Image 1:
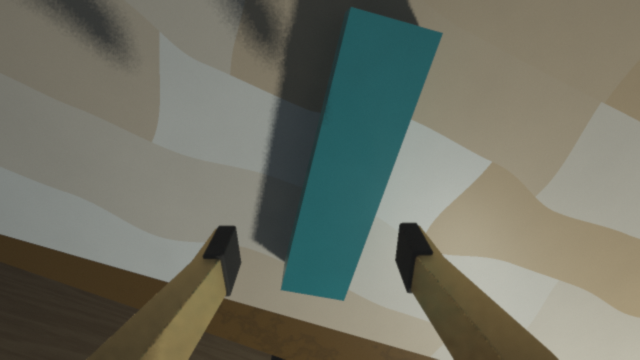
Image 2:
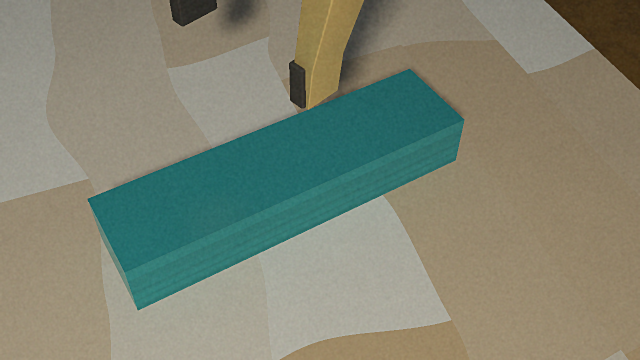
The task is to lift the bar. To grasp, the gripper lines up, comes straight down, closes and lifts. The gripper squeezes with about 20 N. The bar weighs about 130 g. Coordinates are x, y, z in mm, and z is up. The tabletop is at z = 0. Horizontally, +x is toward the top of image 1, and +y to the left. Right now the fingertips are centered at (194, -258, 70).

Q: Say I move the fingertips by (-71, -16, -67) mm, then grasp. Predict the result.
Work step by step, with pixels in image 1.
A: Open fingertips: (298, 270) and (383, 269)
Their height above the table: 2 mm
Way in: a finger hits the bar at (294, 286).
Answer: A finger hits the bar on the way in.

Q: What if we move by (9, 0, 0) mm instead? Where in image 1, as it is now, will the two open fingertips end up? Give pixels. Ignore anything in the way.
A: (236, 224) and (399, 221)

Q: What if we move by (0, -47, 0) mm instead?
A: (368, 243) and (523, 240)

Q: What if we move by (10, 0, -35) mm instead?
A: (254, 179) and (380, 178)

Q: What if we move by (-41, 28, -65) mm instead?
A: (225, 234) and (318, 233)
